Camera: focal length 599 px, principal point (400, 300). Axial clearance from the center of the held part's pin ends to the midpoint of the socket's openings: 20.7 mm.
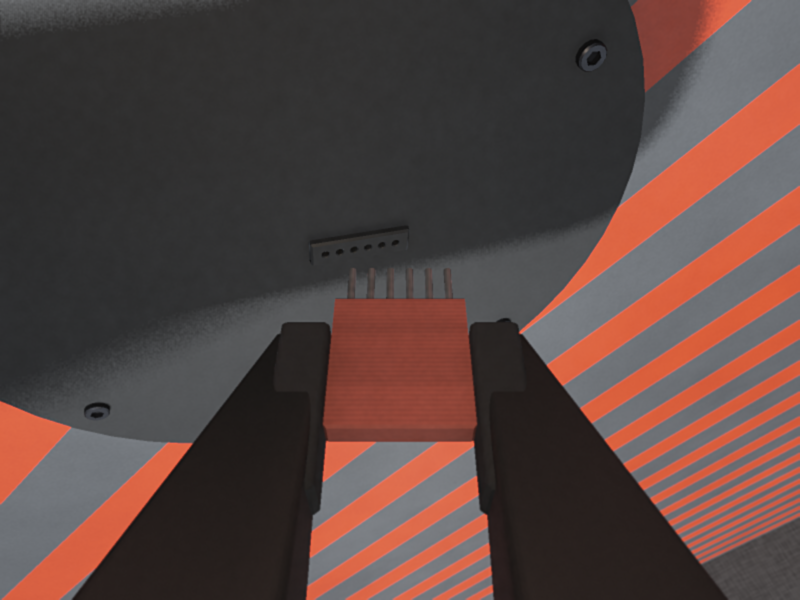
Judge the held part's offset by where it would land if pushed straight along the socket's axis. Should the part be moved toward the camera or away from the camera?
away from the camera
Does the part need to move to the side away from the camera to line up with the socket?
Yes
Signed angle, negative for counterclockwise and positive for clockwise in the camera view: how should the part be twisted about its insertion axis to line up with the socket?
4.1°
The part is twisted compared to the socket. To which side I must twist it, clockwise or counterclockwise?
Clockwise
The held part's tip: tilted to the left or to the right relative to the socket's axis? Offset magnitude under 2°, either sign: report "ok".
right
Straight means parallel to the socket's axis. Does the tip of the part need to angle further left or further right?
Further left
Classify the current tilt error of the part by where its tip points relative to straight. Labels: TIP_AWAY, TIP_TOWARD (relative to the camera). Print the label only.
TIP_AWAY
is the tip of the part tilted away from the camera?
yes
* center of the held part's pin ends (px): (400, 270)
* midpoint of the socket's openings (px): (361, 248)
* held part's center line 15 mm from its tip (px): (400, 361)
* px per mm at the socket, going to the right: 5.7
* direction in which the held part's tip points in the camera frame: [0.00, -0.75, 0.66]
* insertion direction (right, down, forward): [-0.30, -0.74, 0.60]
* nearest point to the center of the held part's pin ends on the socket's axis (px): (395, 340)
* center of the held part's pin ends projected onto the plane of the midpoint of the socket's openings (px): (360, 176)
